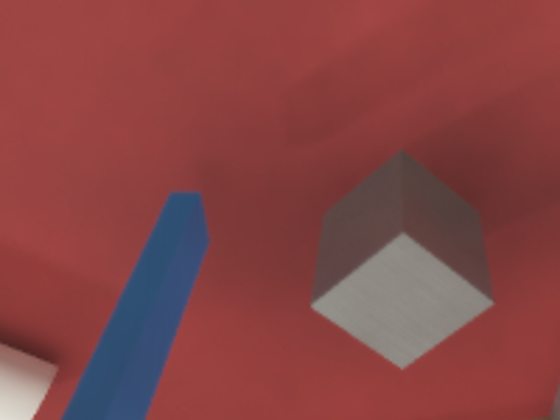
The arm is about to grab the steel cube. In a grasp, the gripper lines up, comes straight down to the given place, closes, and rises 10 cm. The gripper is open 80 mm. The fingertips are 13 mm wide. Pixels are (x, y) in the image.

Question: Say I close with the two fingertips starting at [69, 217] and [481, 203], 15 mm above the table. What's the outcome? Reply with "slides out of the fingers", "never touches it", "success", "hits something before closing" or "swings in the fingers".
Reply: slides out of the fingers
